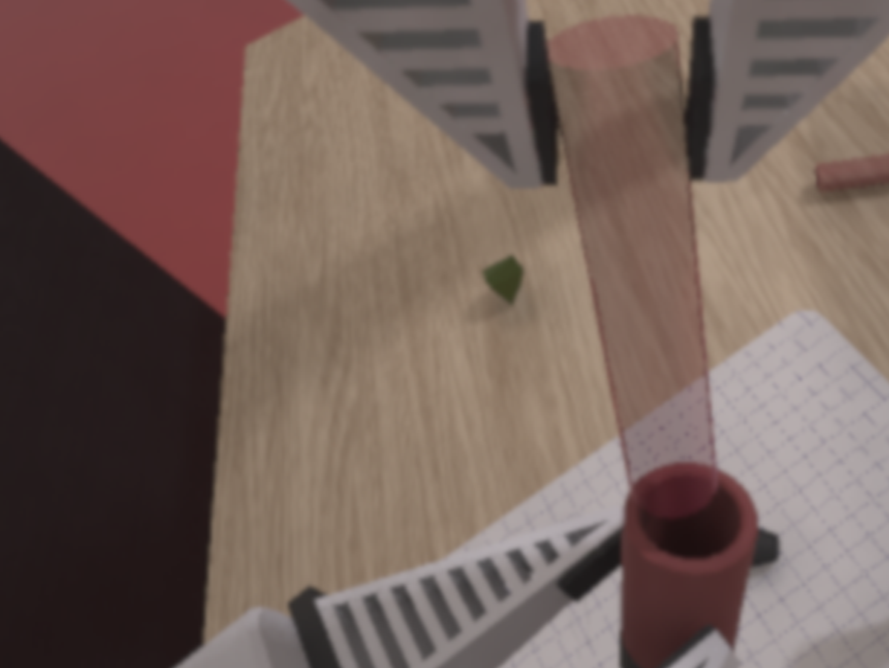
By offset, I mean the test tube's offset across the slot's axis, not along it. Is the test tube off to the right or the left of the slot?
It's off to the left.
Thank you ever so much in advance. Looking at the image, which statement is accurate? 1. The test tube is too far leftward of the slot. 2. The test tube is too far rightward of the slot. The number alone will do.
1
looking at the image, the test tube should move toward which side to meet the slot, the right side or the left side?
the right side
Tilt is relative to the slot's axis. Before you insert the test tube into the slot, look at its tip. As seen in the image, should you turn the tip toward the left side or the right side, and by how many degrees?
The left side, 8 degrees
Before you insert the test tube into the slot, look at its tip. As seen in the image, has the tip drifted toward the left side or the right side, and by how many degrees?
The right side, 8 degrees
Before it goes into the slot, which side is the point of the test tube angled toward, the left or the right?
It's angled toward the right.
